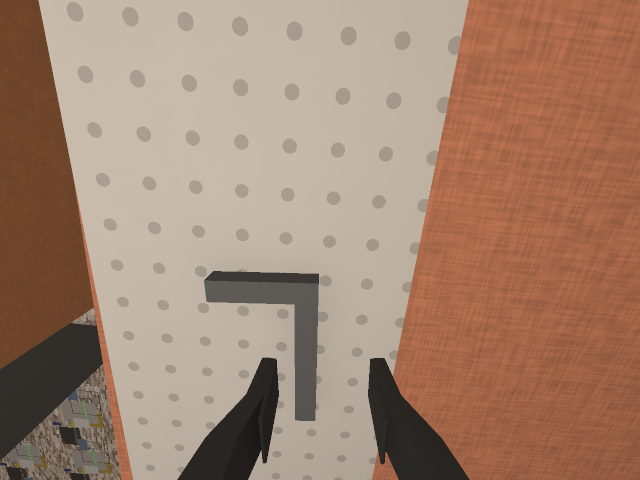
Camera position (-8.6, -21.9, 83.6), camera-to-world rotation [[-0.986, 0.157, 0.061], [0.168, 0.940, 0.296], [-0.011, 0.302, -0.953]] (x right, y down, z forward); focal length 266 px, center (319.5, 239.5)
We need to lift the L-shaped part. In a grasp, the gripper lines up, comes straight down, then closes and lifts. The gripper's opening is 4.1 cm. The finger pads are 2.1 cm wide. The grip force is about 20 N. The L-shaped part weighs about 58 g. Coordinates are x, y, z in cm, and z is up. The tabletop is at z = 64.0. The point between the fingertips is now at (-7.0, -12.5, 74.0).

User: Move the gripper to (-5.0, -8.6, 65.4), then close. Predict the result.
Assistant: It's held firmly, and lifts cleanly.

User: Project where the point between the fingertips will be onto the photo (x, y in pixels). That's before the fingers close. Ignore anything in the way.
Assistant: (307, 334)

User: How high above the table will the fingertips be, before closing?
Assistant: 1.4 cm

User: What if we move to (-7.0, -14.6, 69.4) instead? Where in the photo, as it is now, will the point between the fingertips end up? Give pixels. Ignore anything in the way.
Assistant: (317, 288)

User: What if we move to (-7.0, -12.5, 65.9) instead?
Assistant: (323, 290)

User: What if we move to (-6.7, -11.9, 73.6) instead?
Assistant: (319, 382)

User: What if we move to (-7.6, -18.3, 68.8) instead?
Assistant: (316, 224)

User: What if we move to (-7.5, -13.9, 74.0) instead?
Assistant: (328, 350)

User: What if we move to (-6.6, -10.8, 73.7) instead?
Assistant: (321, 401)

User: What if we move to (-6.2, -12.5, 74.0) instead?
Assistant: (305, 379)
